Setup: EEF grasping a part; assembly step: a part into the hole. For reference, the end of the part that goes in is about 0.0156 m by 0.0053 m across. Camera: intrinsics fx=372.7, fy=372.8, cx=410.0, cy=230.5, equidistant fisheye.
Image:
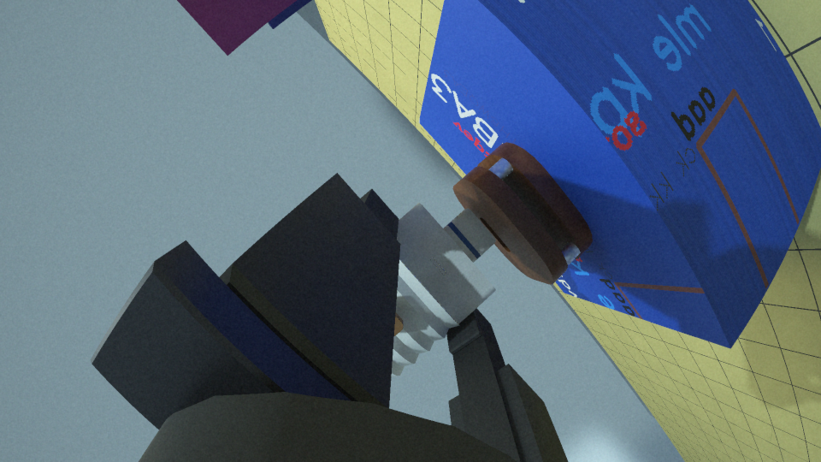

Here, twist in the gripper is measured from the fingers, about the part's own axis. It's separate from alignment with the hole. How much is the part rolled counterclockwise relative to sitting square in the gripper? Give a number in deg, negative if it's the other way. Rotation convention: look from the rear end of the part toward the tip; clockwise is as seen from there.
+13.9

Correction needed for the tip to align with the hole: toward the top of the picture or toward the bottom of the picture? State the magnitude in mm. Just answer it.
down, 5.9 mm

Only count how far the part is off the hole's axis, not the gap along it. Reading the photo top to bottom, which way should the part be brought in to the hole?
Toward the bottom

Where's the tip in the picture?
(481, 224)

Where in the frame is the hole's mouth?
(495, 235)

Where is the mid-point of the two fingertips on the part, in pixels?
(422, 271)

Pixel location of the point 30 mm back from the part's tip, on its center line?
(416, 282)

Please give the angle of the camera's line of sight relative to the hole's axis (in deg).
78.6 degrees

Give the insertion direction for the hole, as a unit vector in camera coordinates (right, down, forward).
[0.75, -0.66, 0.04]

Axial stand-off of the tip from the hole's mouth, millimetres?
1.1 mm

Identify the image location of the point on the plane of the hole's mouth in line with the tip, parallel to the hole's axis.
(483, 222)
